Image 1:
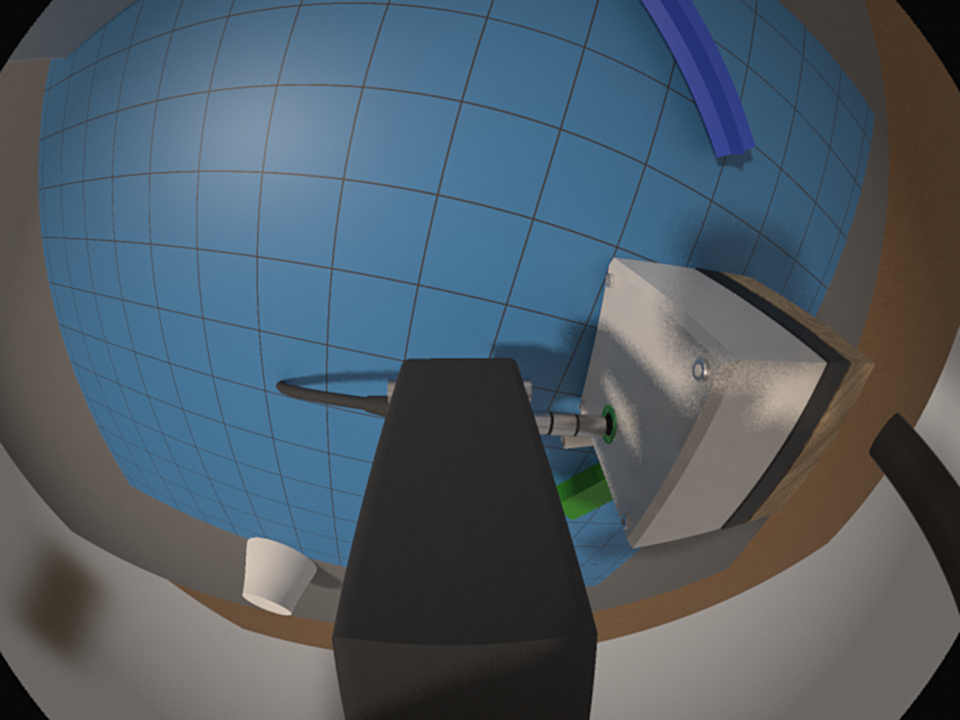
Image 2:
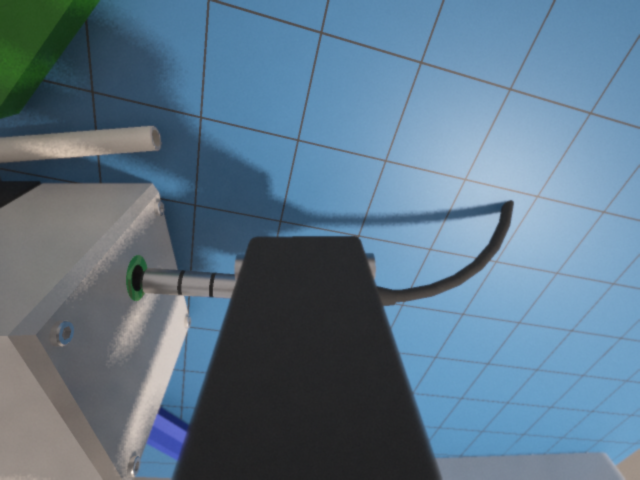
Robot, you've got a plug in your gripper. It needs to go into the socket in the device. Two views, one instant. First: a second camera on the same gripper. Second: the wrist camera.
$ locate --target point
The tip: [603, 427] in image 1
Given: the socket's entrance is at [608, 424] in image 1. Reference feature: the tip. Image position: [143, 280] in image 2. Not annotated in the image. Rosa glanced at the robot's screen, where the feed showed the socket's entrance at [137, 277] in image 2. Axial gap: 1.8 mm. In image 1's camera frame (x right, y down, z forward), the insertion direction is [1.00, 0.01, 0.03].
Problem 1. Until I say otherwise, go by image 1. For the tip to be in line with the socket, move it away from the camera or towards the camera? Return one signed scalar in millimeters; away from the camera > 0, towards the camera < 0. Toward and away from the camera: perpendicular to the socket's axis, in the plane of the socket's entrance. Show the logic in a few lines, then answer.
Image 1: tip at [603, 427], socket at [608, 424]
Image 2: tip at [143, 280], socket at [137, 277]
Let g be the gap along the axis, d the offset away from image 1's camera, and s the offset downward in image 1
s ≈ 0.7 mm
In image 1 it looks 1.4 mm out along the axis: 0.91 g + 0.41 d = 1.4
In image 2 it looks 0.6 mm across the axis (down is positive): -0.99 d - 0.17 s = 0.6
Solving: g = 1.9 mm, d = -0.7 mm
Answer: 0.7

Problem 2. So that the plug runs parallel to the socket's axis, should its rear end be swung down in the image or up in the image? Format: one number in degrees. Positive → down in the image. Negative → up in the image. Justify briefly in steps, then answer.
Tip at [603, 427]
10 mm back along its center line: [572, 424]
If it were straight, that would be at [570, 428]
The difference has a component of 3.2 px up in the image
At about 3.61 px/mm, that's 3.2 / 3.61 = 0.9 mm
Its rear end leans asin(0.9 / 10) = 5° that way, so its tip points down in the image
Answer: 5

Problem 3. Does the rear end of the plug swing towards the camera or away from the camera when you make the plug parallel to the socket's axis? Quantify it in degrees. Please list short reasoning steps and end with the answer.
If it were straight, the plug would be seen about 67° from end-on
It's seen about 62° from end-on
Its rear end leans 67 - 62 = 5° towards the camera, so its tip points away from the camera
Answer: Away, 5°
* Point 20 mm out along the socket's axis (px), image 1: [541, 426]
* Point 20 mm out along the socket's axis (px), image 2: [218, 276]
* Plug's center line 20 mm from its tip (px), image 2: [225, 285]
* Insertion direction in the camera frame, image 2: [-1.00, 0.01, -0.07]
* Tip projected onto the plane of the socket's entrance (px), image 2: [136, 280]
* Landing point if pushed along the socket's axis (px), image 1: [609, 426]
